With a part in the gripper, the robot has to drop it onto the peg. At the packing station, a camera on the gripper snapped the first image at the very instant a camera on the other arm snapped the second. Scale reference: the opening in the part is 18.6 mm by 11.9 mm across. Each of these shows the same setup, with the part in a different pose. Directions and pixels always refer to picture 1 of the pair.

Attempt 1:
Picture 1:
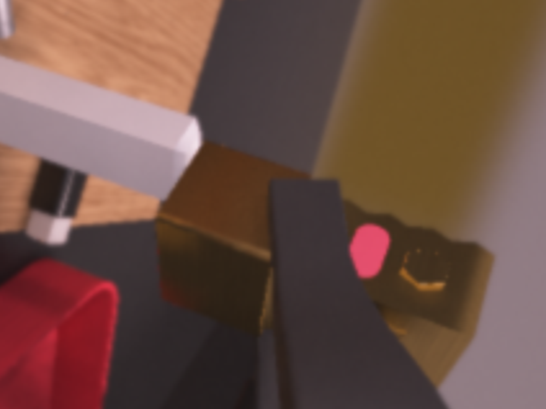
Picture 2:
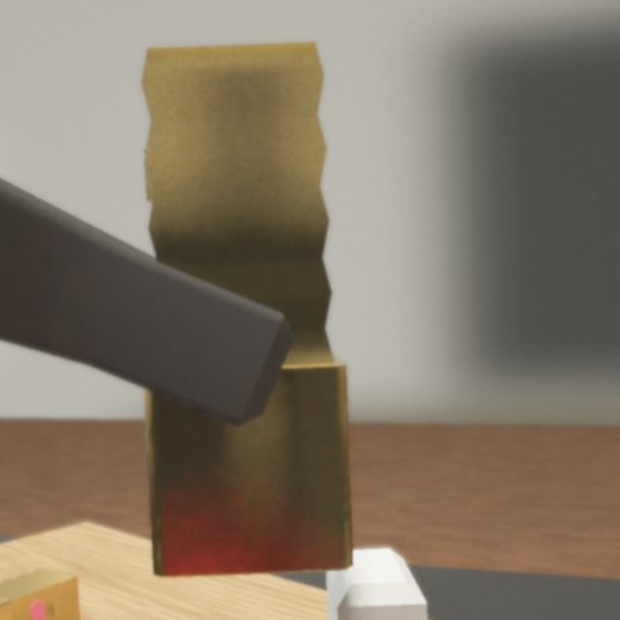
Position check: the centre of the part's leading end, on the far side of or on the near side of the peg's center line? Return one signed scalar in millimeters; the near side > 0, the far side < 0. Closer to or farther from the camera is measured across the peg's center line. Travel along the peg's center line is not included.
8.8
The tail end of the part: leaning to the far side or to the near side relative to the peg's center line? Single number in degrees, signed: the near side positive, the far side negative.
0
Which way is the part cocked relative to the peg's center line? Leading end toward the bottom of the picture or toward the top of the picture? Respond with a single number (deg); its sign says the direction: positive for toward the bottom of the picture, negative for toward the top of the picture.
0
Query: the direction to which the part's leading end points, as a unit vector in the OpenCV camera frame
[-0.91, -0.34, 0.24]

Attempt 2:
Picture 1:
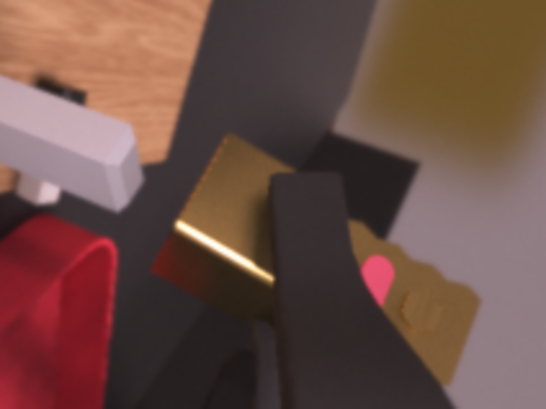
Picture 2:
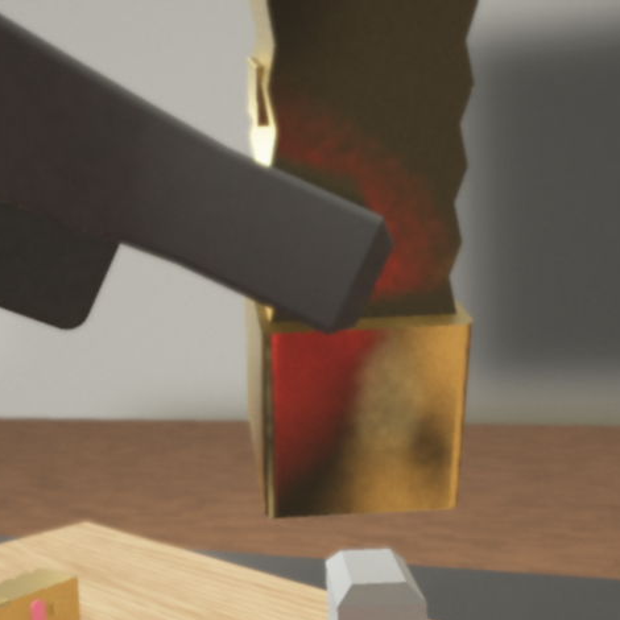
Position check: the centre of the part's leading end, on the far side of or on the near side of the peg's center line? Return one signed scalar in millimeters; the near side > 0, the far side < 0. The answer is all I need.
2.9
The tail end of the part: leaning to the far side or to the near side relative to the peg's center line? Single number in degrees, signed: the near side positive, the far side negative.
-17
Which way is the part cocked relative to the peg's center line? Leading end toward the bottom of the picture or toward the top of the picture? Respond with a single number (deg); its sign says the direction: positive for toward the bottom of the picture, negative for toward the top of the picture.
-8
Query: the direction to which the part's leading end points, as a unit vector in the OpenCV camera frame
[-0.87, -0.50, -0.06]

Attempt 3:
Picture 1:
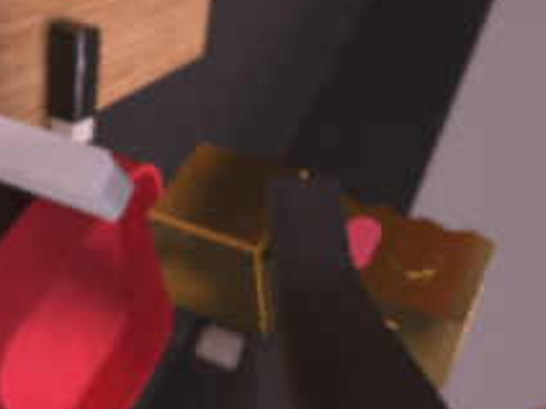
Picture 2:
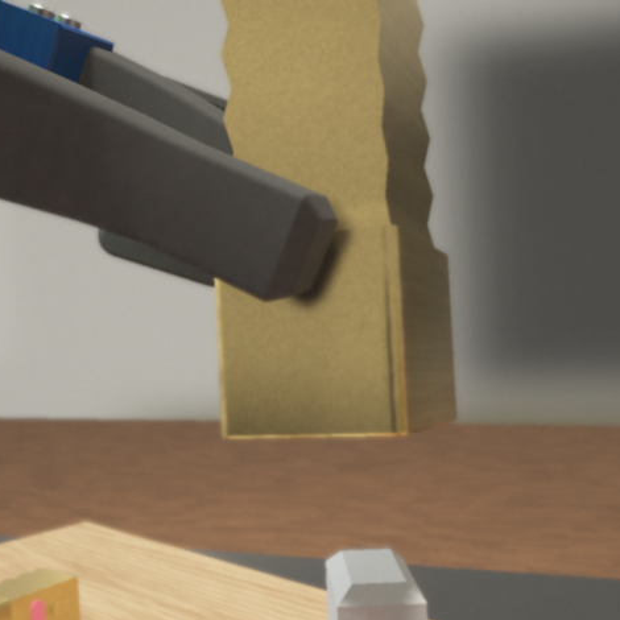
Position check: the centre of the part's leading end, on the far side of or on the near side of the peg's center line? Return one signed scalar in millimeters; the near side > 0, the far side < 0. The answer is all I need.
0.6
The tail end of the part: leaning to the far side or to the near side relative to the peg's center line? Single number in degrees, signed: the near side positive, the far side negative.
6
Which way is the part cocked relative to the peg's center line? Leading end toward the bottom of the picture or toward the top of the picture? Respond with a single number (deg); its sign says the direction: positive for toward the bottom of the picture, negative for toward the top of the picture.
1
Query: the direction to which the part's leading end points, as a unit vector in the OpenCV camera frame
[-0.87, -0.31, 0.39]

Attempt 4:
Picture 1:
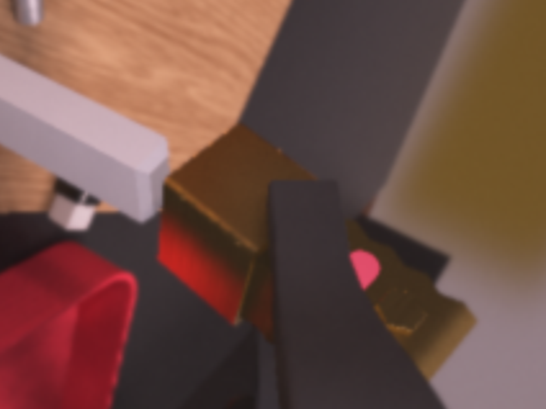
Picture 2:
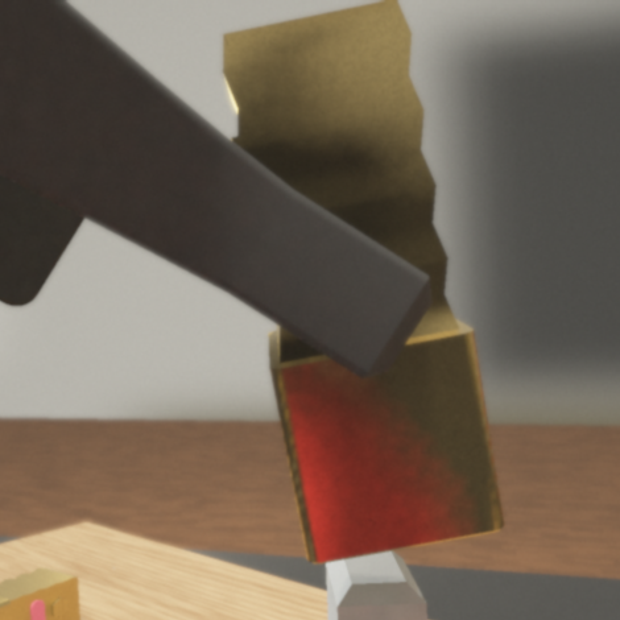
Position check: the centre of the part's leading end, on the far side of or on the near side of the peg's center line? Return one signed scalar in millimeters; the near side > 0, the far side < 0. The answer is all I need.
-1.4
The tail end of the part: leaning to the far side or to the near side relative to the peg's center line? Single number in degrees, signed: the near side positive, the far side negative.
1
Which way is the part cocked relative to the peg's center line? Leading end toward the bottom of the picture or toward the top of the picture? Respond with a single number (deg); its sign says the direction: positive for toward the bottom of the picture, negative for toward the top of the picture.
-10
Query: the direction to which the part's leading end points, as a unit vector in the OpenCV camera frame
[-0.72, -0.62, 0.31]
